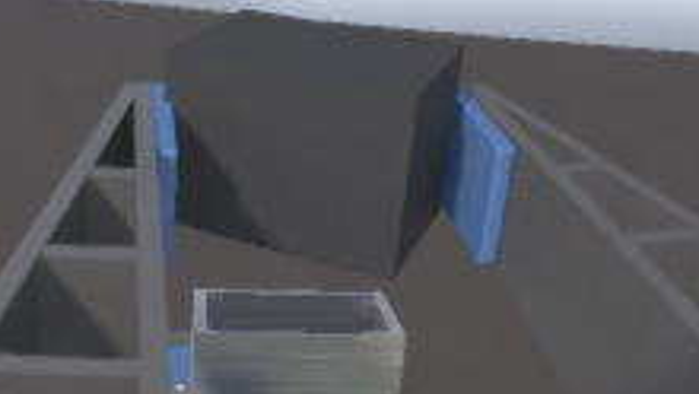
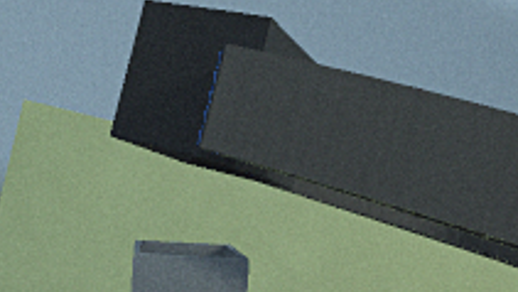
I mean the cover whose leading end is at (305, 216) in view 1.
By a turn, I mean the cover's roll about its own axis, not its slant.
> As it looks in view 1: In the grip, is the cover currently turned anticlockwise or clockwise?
clockwise
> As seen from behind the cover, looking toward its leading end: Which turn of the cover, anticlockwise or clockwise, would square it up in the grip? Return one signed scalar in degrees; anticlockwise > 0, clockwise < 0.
31
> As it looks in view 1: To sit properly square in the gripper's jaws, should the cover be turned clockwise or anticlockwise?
anticlockwise
